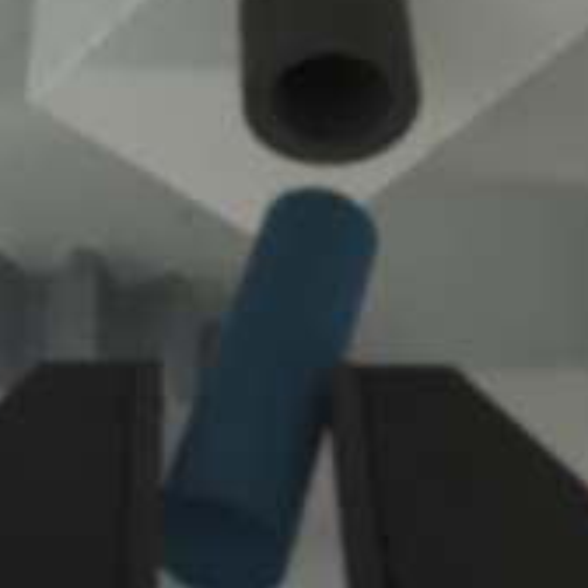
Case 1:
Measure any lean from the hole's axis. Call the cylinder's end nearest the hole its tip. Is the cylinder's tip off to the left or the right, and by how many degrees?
The right, 13°
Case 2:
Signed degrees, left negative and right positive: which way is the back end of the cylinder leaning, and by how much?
-13°
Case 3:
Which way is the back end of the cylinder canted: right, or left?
It's canted left.
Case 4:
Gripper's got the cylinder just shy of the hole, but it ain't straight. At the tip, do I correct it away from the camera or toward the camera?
Toward
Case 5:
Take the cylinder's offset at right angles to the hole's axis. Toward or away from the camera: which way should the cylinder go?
Toward the camera
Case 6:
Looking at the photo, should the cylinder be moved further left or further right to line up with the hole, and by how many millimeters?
Further right, 1.6 mm
